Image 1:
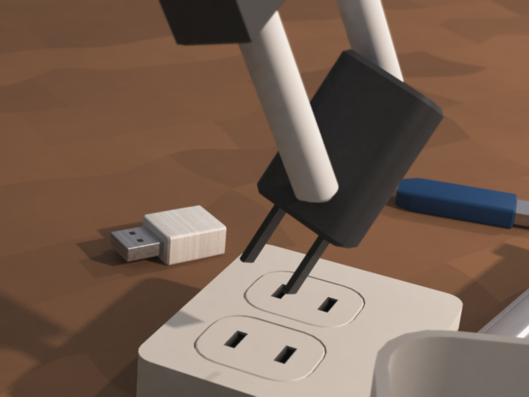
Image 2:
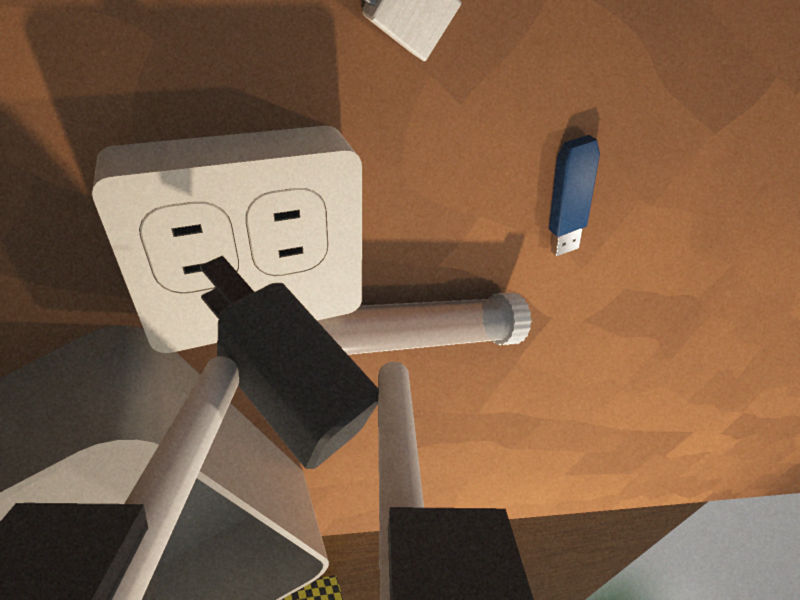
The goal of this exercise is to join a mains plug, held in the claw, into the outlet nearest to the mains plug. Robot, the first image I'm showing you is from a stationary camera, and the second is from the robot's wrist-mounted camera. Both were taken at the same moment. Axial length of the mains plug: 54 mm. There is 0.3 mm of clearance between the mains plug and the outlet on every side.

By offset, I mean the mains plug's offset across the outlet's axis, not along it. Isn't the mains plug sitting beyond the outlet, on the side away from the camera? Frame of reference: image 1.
Yes

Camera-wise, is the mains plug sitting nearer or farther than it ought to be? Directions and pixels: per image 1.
farther

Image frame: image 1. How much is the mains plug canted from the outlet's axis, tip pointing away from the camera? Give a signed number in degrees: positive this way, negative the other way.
-17

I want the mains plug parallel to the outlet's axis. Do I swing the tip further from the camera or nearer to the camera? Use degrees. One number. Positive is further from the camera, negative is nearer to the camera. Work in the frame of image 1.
17

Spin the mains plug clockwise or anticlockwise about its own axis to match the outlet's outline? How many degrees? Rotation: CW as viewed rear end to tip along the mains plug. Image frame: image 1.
anticlockwise, 4°

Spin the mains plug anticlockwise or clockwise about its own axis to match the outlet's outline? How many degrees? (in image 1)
anticlockwise, 4°

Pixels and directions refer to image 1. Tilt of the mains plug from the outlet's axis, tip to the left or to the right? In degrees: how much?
left, 27°

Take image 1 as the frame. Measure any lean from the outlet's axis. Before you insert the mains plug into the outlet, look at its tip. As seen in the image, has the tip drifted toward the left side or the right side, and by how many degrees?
The left side, 27 degrees

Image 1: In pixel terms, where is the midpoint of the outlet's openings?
(260, 346)

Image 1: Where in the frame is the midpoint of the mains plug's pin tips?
(266, 277)

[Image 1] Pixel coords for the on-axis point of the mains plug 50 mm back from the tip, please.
(387, 94)

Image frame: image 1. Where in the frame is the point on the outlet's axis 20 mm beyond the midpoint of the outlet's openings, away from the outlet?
(267, 270)

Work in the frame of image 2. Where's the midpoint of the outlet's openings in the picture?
(192, 250)

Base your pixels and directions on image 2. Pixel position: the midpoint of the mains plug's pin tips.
(210, 276)

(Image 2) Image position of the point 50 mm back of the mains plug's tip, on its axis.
(335, 422)

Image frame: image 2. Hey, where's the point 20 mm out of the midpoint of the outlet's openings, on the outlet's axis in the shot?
(198, 292)

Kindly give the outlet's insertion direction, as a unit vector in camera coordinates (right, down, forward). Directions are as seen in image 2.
[-0.37, -0.61, 0.70]

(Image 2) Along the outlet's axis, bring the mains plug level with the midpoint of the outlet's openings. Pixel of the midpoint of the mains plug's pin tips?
(204, 243)

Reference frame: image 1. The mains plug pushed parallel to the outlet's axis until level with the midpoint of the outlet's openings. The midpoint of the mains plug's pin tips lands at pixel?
(261, 338)

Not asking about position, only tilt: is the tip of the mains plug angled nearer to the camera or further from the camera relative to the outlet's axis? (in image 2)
nearer

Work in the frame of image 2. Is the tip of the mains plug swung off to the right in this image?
No.
